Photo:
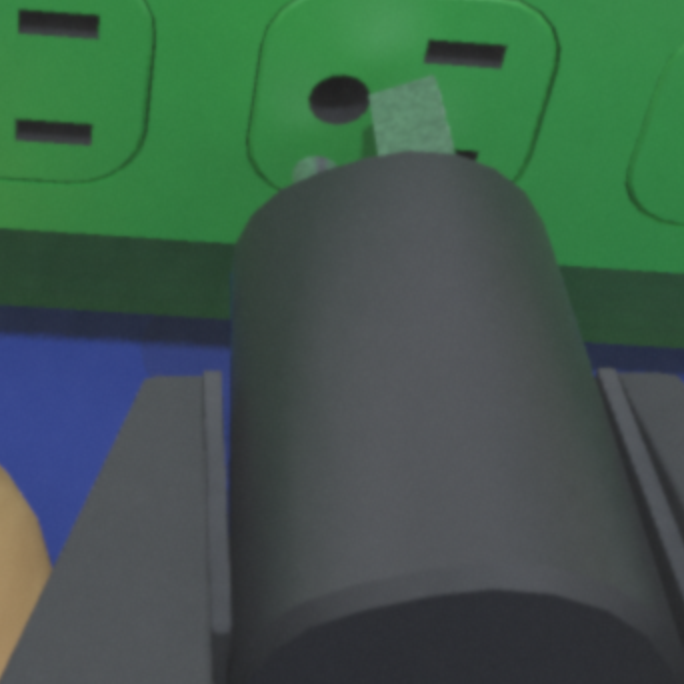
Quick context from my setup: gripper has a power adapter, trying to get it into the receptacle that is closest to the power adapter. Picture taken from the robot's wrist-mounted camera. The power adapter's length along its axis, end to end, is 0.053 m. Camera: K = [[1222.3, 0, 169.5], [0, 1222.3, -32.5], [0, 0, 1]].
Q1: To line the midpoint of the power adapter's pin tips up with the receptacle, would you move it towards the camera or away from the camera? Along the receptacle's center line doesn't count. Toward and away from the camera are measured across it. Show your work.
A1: Leading end at [373, 155], receptacle at [399, 104]
Gap along the axis ≈ 2.7 mm
Pushed straight in, it lands at [369, 137]
Its miss has a component of 25.9 px away from the camera
Scale that way ≈ 8.11 px/mm
Offset = 25.9 / 8.11 = 3.2 mm
Answer: towards

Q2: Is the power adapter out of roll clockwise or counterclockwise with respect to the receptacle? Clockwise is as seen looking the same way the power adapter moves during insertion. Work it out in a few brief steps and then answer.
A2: Across its leading end, its midline runs from [293, 179] to [455, 130]
Matched to the receptacle, that would run from [288, 146] to [457, 163]
So it's rolled about 28° counterclockwise
Answer: counterclockwise

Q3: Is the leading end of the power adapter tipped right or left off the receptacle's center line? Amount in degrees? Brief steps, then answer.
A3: Leading end at [373, 155]
50 mm back along its center line: [450, 663]
If it were straight, that would be at [487, 673]
The difference has a component of 33.5 px left
At about 16.46 px/mm, that's 33.5 / 16.46 = 2.0 mm
Its tail end leans asin(2.0 / 50) = 2° that way, so its leading end points right
Answer: right, 2 deg

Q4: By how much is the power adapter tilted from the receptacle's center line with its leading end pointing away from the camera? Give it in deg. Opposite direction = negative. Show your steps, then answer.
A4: If it were straight, the power adapter would be seen about 40° from end-on
It's seen about 38° from end-on
Its tail end leans 40 - 38 = 2° towards the camera, so its leading end points away from the camera
Answer: 2
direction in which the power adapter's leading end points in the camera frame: [0.05, -0.49, 0.87]
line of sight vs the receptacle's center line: 38 deg
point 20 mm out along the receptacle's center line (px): [438, 249]
